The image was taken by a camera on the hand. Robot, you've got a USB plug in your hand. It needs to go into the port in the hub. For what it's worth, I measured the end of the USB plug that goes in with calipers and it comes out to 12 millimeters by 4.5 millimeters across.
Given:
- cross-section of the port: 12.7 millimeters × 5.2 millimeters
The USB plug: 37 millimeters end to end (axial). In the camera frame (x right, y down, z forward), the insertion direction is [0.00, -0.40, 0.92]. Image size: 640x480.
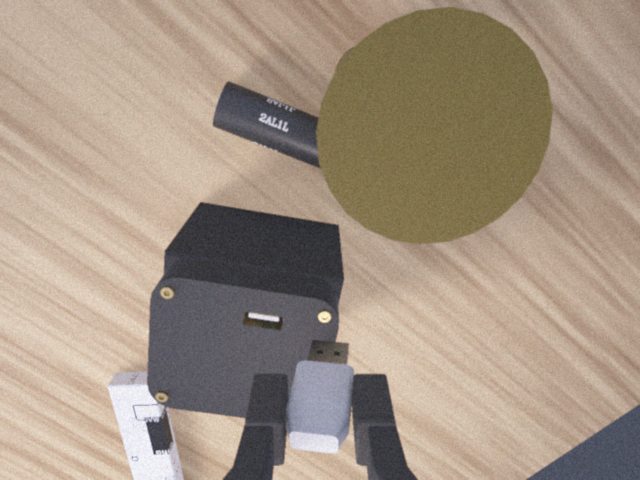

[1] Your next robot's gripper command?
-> Swing the USB plug's back end 8° right and 6° towards the camera, pivoting on its tip. Twist it 10° clockwise, as seen from its back end. Move the USB plug 22.3 mm left and 5.8 mm towards the camera. Then slide it straight in.
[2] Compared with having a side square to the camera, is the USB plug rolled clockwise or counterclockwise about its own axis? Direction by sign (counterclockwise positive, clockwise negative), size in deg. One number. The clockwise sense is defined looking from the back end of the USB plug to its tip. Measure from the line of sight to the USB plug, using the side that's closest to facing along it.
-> 7
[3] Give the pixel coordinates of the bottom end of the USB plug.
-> (330, 346)
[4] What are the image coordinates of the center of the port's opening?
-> (263, 321)
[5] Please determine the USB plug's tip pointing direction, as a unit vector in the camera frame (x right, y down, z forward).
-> [0.14, -0.47, 0.87]
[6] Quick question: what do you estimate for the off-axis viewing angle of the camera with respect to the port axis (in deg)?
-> 34
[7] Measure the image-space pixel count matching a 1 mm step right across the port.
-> 3.1
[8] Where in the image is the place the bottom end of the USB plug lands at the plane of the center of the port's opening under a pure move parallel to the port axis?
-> (330, 340)
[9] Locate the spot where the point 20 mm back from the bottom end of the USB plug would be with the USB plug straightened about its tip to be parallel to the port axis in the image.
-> (332, 389)
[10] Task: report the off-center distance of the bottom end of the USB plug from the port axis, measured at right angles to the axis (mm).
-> 23.1
